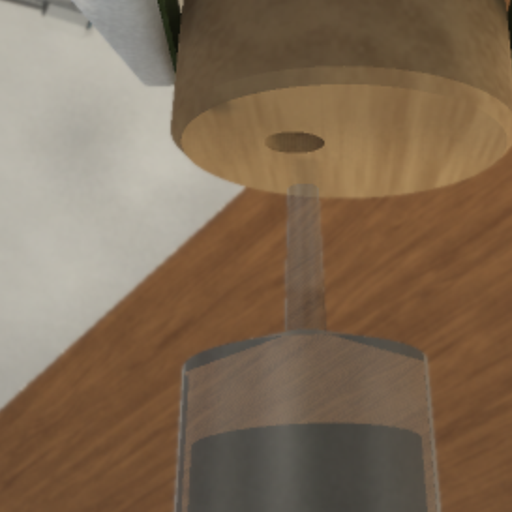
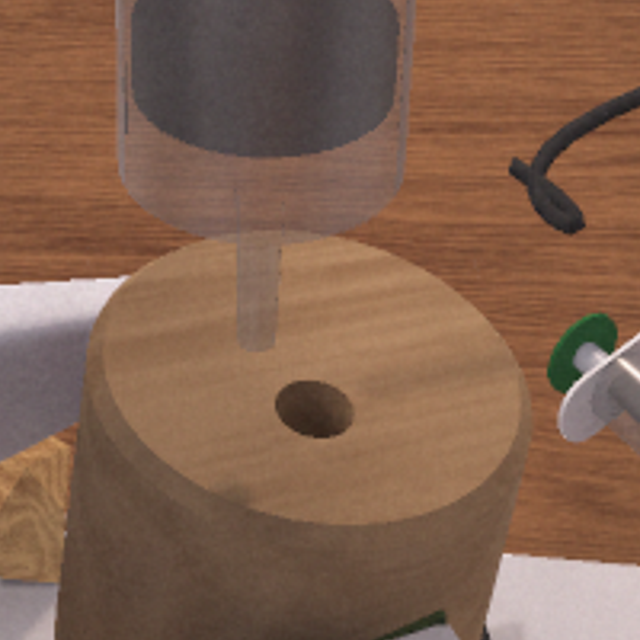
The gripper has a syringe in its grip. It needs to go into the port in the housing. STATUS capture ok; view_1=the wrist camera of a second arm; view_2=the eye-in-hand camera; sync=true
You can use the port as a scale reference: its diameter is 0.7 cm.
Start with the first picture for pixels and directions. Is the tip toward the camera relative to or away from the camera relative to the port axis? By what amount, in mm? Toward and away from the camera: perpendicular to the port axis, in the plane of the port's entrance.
toward, 6.1 mm
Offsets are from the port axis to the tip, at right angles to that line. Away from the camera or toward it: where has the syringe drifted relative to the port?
Toward it
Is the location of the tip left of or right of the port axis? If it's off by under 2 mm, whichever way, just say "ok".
ok
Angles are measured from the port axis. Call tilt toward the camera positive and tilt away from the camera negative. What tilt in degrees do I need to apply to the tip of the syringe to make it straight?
+6°
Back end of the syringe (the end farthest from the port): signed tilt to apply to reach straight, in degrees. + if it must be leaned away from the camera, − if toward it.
6°
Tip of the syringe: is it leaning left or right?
Left.
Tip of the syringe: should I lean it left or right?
Right.
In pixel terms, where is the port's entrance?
(294, 142)
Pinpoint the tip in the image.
(303, 189)
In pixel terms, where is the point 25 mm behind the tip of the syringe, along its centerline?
(307, 451)
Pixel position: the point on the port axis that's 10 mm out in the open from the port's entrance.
(291, 229)
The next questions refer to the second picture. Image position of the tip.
(256, 339)
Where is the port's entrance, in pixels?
(314, 408)
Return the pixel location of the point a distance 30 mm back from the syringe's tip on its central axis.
(265, 21)
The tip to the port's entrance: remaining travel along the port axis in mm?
7.4 mm
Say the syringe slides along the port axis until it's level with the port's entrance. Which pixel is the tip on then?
(244, 409)
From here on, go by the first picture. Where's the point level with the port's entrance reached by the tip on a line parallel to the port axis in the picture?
(304, 123)
